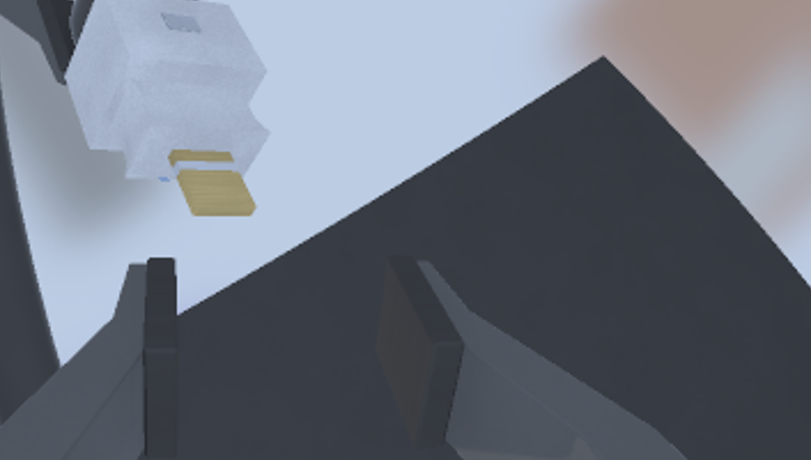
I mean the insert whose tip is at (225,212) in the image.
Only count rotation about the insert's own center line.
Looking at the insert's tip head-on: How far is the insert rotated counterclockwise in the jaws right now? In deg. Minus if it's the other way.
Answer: 17.5
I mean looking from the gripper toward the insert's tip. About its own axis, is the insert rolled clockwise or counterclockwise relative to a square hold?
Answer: Clockwise
